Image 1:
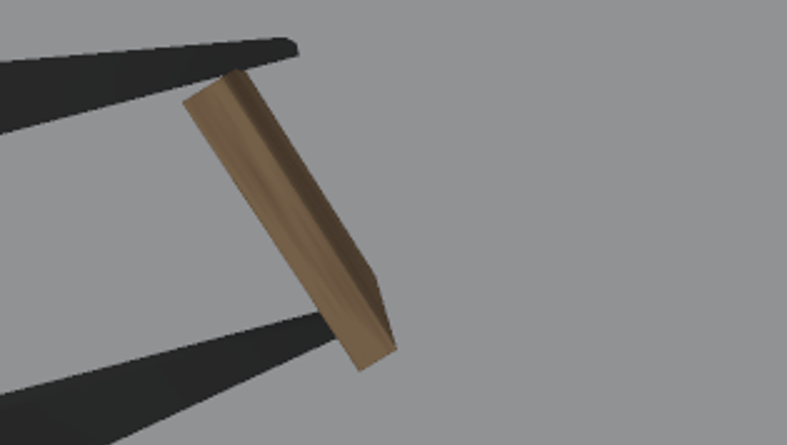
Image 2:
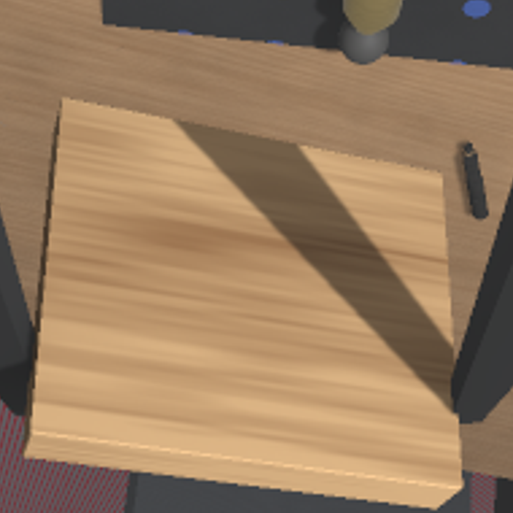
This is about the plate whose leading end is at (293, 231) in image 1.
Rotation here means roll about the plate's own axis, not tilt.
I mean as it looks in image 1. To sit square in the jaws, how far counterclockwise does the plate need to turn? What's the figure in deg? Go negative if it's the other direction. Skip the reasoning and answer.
-17
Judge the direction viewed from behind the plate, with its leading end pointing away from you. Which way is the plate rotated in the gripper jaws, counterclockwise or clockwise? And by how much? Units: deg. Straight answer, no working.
clockwise, 17°
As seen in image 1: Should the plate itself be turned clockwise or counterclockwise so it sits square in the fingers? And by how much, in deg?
clockwise, 17°
